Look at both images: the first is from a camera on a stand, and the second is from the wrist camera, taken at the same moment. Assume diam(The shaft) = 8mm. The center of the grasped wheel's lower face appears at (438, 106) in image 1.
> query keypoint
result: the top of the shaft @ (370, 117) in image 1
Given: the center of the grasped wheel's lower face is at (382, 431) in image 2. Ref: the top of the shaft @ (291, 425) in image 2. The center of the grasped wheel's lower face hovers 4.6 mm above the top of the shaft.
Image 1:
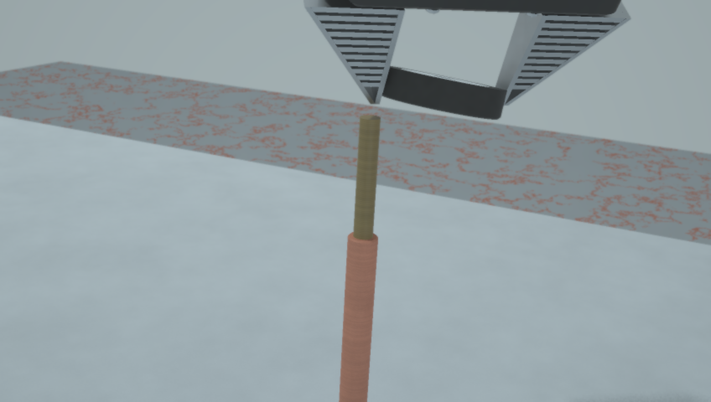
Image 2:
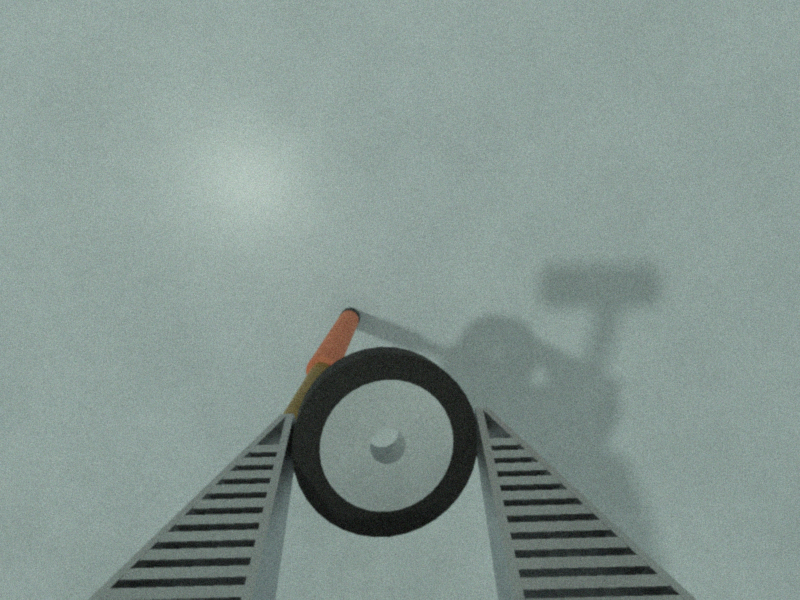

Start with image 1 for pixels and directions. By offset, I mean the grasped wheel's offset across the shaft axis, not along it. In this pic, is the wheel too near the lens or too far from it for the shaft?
Too far

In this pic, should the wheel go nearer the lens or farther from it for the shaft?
Nearer

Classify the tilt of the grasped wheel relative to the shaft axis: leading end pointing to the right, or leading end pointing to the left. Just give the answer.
Left

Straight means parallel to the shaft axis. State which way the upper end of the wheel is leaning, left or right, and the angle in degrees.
Right, 8 degrees

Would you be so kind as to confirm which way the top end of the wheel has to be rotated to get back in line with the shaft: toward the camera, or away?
Toward

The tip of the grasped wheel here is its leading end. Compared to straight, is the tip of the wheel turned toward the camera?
Yes
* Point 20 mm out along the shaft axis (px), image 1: (373, 64)
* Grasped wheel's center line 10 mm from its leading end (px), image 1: (444, 80)
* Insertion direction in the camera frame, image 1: [-0.05, 0.94, 0.34]
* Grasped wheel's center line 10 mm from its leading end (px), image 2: (387, 444)
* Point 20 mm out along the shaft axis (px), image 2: (272, 461)
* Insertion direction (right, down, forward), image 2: [0.01, -0.17, 0.99]
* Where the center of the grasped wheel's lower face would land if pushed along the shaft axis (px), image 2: (383, 423)
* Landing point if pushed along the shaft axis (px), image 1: (437, 118)

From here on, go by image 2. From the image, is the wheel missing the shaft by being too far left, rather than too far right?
No

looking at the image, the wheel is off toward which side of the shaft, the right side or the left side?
the right side
